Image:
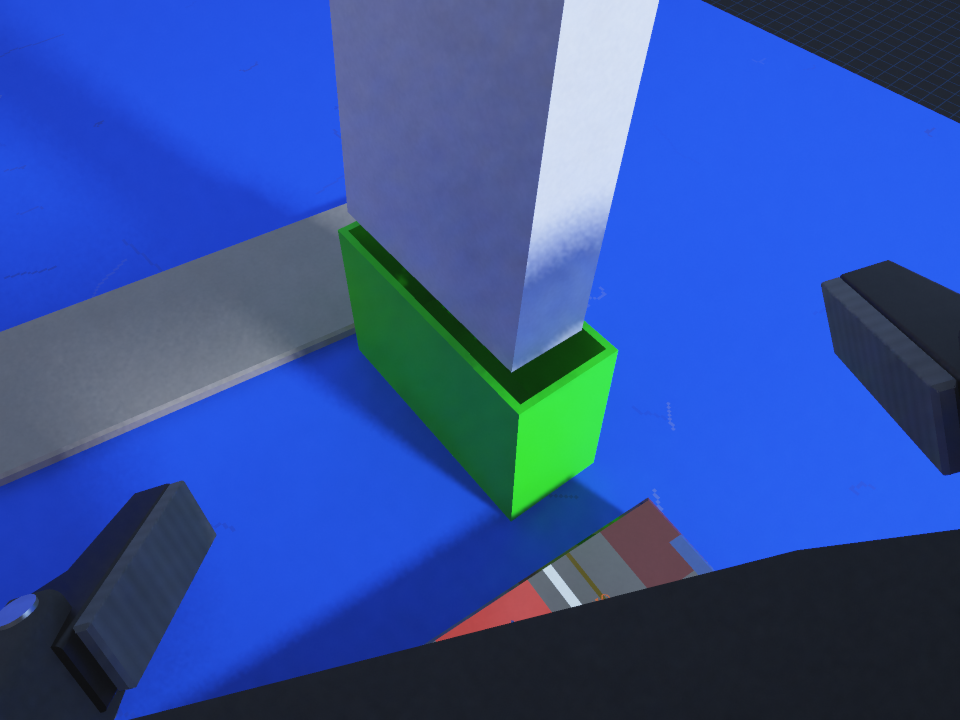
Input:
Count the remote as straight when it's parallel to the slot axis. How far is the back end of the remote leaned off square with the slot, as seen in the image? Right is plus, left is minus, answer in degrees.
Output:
3°
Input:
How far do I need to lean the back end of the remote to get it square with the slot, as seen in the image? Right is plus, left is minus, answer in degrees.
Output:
-3°
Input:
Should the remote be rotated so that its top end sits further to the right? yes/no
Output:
no
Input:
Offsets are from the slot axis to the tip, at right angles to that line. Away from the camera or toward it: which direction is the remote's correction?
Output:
Toward the camera.
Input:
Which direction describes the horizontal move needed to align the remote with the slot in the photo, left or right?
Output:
Right
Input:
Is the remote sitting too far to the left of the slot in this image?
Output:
Yes
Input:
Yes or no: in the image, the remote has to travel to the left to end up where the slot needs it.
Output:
No
